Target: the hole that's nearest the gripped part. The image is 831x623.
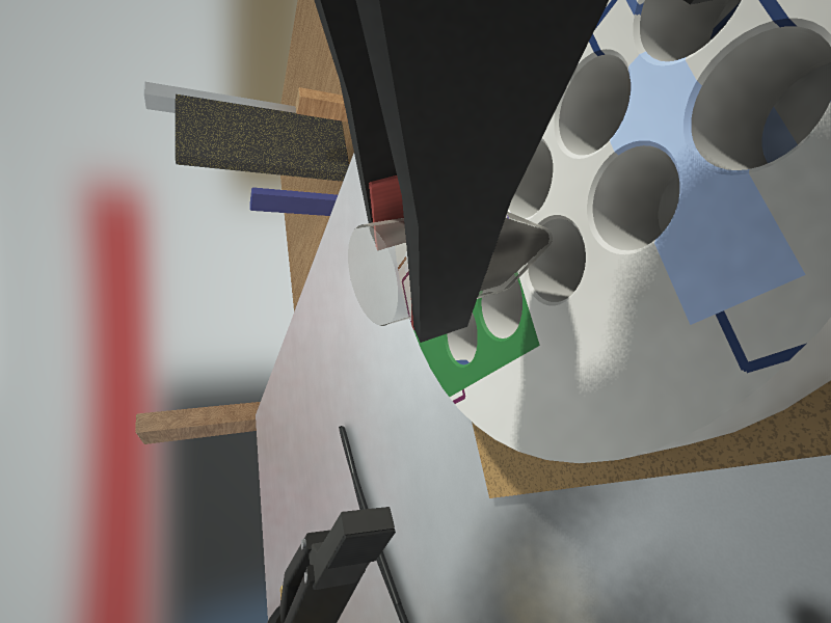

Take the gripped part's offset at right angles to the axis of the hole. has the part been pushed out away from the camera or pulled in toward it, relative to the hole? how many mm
pushed out away from the camera, 3.0 mm
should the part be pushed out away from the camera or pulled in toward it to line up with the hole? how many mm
pulled in toward the camera, 3.0 mm
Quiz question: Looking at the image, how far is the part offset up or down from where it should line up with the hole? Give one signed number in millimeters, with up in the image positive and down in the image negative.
+6.6 mm
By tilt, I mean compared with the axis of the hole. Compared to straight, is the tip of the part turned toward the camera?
No
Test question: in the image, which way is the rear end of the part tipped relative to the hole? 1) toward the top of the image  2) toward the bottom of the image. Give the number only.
2
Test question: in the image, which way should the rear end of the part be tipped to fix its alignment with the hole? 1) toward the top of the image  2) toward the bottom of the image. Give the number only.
1
